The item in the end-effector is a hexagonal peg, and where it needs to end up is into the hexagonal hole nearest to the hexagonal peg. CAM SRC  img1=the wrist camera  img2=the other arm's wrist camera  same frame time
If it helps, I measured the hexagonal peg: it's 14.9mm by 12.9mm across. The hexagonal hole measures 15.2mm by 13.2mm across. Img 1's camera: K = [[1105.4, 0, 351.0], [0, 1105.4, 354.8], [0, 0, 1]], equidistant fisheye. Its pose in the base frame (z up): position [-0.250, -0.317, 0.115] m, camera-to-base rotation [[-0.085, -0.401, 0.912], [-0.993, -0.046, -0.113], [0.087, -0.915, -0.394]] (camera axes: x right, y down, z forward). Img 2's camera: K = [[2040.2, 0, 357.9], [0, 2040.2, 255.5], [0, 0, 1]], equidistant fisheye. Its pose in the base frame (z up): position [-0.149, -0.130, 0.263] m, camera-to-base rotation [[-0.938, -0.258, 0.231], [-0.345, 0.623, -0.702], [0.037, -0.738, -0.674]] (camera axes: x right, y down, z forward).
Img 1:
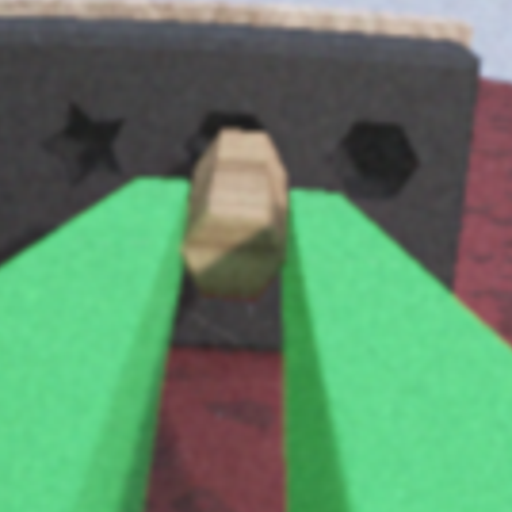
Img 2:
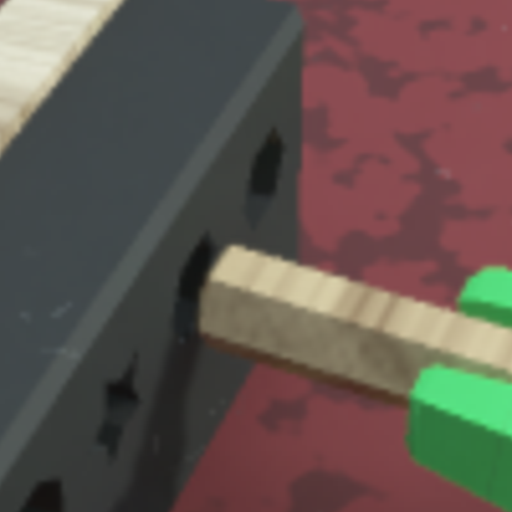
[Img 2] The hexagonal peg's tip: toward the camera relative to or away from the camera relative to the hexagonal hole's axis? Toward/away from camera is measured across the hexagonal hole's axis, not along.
Away
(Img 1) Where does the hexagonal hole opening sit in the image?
(229, 152)
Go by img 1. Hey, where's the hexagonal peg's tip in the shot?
(240, 168)
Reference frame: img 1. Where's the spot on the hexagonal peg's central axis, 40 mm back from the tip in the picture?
(234, 244)
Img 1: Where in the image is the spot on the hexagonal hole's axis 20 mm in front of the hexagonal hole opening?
(227, 181)
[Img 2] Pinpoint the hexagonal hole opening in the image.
(194, 288)
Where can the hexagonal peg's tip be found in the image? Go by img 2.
(214, 294)
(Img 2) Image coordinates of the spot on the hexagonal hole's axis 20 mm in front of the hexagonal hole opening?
(331, 327)
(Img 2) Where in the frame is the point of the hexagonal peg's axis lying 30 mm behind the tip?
(418, 358)
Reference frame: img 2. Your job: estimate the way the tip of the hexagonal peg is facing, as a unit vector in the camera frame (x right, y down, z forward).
[-0.93, -0.28, 0.23]
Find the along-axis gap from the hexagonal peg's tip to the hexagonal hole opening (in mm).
2.0 mm
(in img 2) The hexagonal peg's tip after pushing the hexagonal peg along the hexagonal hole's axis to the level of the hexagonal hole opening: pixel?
(201, 290)
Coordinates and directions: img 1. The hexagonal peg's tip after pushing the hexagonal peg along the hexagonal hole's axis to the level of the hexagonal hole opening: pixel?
(241, 165)
